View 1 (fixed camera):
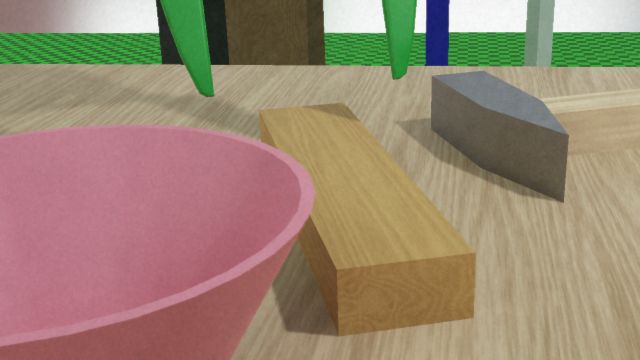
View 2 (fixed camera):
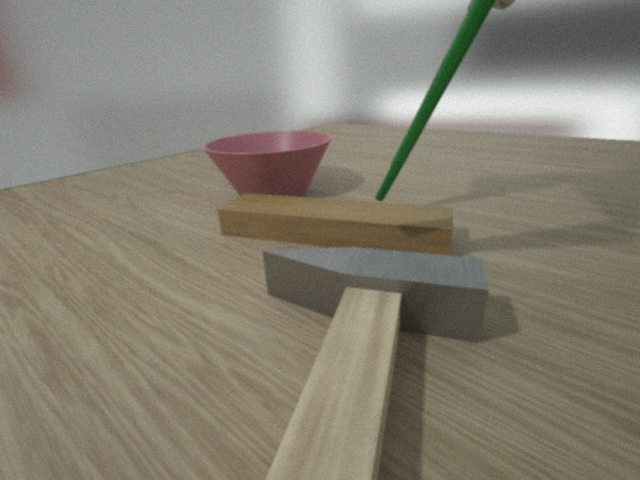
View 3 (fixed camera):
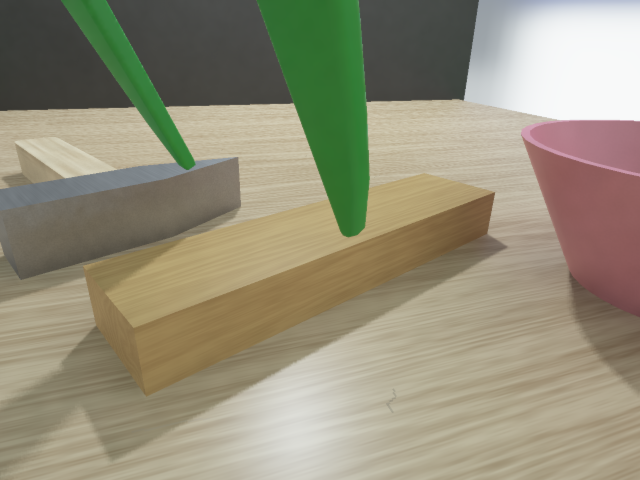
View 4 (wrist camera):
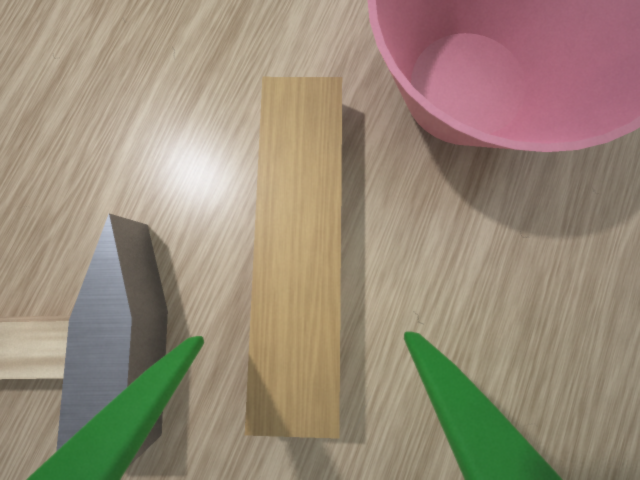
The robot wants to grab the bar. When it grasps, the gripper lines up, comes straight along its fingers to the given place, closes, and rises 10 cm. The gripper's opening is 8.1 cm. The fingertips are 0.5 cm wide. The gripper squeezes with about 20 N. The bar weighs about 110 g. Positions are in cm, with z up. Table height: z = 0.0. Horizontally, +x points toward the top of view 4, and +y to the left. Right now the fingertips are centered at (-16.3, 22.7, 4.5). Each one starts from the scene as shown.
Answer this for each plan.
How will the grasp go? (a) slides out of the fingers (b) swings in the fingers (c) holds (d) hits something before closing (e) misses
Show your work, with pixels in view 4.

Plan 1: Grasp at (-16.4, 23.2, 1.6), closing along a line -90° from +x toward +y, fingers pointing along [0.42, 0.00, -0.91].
Open fingertips: (218, 326) and (377, 327)
Their height above the table: 1.6 cm
Way in: clear.
The fingers overlap it by 0.9 cm from their tips.
Width at the pads: 4.3 cm
Once gripped, the pads press on it head-on.
Weight: about 110 g
Center of mass: (299, 244)
The pads can hold that.
Answer: c

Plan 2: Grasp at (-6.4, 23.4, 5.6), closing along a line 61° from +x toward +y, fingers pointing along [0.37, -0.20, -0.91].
Open fingertips: (202, 53) and (373, 138)
Their height above the table: 5.6 cm
Way in: clear.
Between the pads: nothing. They close 3.6 cm short of it.
Answer: e

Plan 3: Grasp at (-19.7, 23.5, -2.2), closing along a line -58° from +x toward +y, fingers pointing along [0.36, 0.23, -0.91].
Open fingertips: (242, 407) and (351, 335)
Their height above the table: -2.2 cm
Way in: a finger hits the table at (369, 361).
Answer: d
